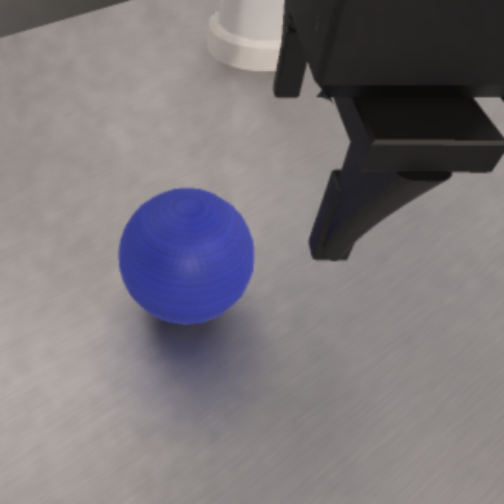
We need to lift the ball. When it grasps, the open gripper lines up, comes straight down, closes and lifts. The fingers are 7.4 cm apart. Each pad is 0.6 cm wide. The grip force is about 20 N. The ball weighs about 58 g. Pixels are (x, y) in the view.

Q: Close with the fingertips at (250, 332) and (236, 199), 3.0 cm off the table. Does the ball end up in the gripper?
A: No.
